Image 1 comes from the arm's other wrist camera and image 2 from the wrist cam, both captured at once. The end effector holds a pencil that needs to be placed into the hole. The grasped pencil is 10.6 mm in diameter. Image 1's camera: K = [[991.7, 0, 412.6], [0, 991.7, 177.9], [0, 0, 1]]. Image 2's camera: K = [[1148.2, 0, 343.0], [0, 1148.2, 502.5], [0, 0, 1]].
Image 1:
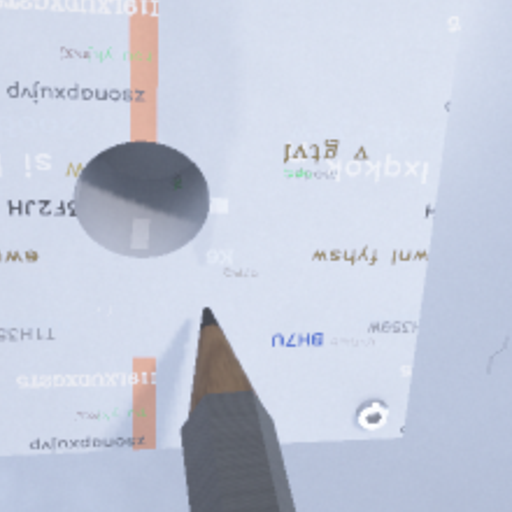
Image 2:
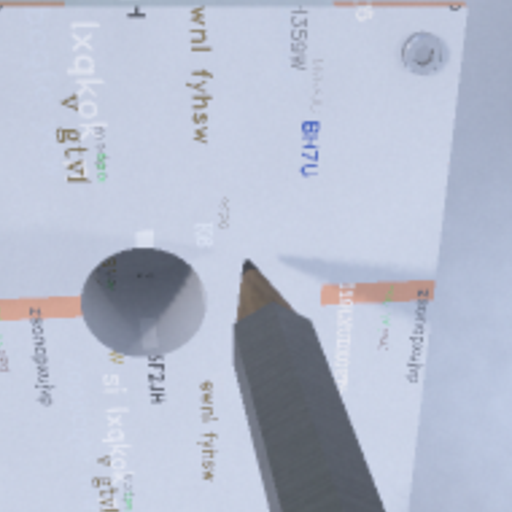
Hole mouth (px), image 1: [142, 201]
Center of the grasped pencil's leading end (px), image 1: [206, 310]
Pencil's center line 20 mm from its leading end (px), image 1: [223, 404]
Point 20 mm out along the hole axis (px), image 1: [135, 282]
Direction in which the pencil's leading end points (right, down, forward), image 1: [-0.28, -0.44, 0.85]
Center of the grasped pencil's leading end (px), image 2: [247, 262]
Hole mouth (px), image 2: [144, 304]
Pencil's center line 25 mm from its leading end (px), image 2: [274, 348]
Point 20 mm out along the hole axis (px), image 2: [154, 383]
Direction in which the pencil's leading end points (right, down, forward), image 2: [-0.19, -0.56, 0.80]
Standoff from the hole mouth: 5 mm
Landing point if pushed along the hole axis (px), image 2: [242, 245]
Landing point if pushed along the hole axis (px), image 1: [206, 289]

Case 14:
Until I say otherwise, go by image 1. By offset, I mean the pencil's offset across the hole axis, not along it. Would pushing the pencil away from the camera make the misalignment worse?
Yes

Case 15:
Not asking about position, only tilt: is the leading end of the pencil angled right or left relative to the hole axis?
Left

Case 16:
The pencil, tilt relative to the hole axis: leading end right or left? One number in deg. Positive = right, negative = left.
-5

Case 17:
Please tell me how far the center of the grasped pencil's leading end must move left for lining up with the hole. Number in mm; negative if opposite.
9

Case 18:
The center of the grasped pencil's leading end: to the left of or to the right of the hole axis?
Right
